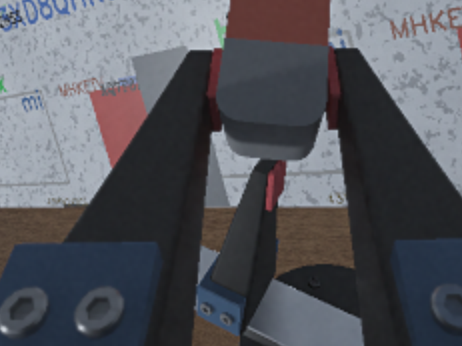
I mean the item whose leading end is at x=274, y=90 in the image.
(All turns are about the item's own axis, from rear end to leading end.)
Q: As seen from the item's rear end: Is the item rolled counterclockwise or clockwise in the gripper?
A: Clockwise
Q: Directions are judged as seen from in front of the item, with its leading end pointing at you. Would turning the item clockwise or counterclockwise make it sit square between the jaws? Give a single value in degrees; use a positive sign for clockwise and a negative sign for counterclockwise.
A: 6
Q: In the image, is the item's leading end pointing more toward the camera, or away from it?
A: Away
